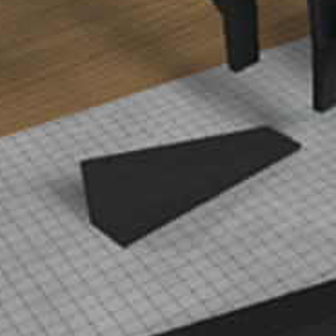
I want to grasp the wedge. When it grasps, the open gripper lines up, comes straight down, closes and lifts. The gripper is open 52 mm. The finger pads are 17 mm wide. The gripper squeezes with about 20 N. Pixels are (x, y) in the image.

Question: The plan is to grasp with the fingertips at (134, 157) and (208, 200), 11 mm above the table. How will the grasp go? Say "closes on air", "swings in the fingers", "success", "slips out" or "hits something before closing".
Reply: success
